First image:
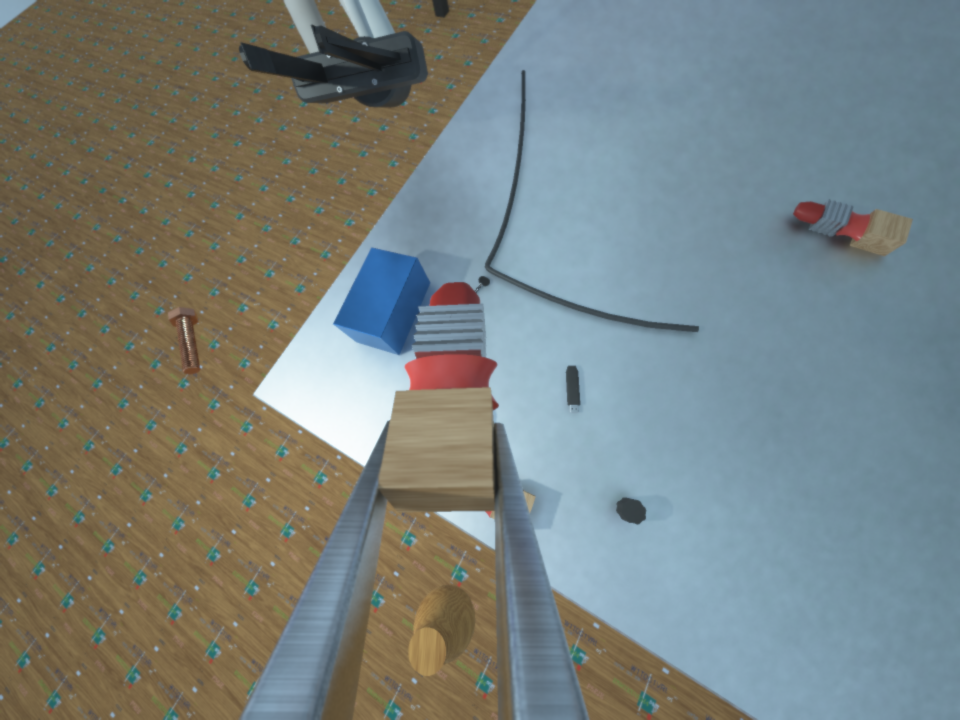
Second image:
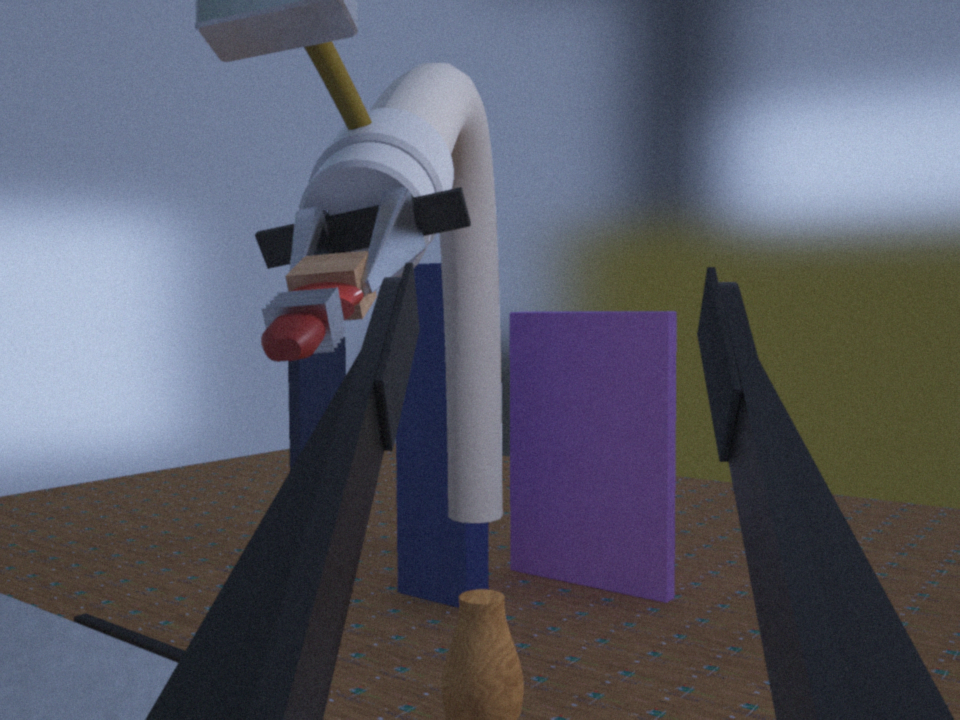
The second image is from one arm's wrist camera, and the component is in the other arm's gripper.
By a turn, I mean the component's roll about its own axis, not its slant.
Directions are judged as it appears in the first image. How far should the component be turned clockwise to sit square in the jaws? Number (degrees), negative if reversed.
6.7
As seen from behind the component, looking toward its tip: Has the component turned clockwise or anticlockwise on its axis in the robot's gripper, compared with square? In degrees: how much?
Anticlockwise, 6.7 deg
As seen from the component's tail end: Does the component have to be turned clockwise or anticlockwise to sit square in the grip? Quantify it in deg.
Clockwise, 6.7 deg
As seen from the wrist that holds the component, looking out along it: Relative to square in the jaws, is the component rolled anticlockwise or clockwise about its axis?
Anticlockwise
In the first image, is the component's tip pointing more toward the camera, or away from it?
Away
